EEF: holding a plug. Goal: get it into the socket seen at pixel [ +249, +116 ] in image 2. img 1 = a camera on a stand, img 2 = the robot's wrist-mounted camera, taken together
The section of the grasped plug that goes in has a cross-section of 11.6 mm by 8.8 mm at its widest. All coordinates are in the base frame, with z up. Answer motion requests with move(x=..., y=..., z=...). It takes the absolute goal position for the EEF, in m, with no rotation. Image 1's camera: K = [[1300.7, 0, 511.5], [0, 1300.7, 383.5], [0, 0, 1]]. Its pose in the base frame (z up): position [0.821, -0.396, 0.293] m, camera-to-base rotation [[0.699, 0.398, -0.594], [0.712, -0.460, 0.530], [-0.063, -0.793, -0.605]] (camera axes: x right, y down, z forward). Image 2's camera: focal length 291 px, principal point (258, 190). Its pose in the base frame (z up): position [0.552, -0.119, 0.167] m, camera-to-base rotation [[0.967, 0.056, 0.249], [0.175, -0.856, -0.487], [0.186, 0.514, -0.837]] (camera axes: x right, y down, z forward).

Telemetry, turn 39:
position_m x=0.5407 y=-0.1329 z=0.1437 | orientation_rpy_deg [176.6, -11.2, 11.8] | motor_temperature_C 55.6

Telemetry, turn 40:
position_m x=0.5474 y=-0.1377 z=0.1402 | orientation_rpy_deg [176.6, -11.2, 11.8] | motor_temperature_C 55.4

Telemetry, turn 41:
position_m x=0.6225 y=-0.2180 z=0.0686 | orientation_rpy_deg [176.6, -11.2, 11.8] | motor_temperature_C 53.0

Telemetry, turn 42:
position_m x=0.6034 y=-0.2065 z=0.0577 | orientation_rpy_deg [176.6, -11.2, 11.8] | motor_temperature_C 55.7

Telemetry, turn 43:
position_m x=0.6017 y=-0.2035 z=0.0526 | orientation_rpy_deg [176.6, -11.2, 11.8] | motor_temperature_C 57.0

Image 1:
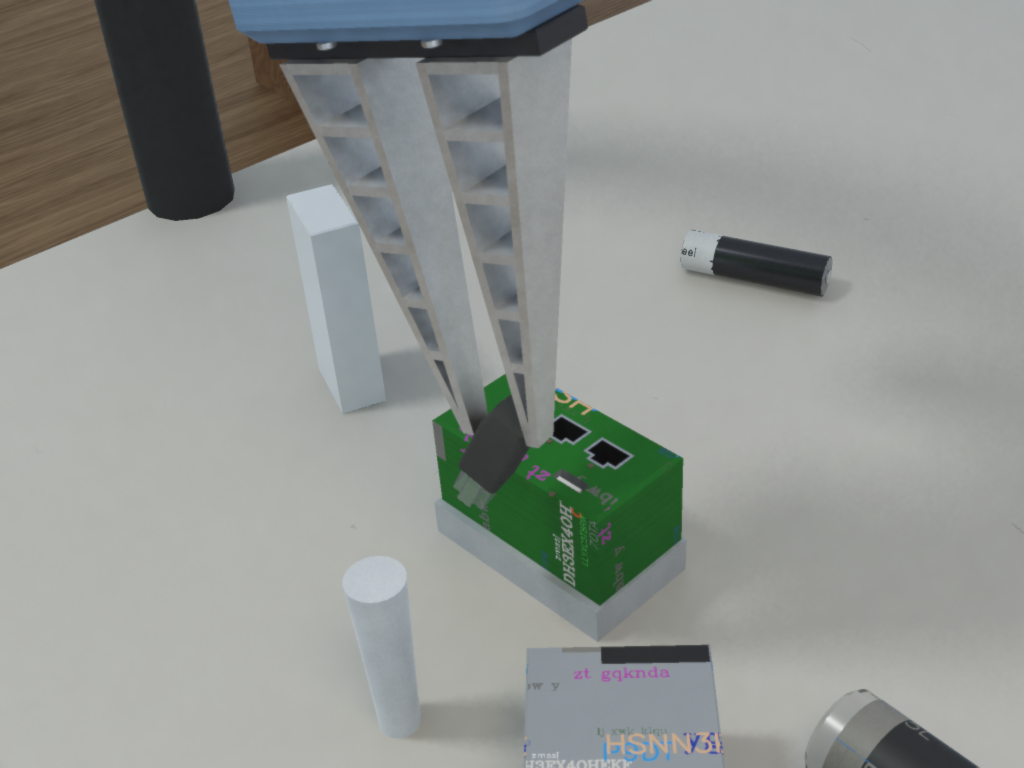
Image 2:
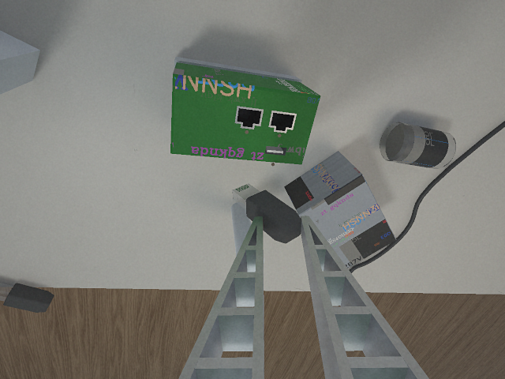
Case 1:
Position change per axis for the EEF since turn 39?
x=0.0610 y=-0.0706 z=-0.0911
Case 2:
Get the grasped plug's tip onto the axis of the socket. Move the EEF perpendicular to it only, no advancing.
move(x=0.6002, y=-0.1594, z=0.0526)
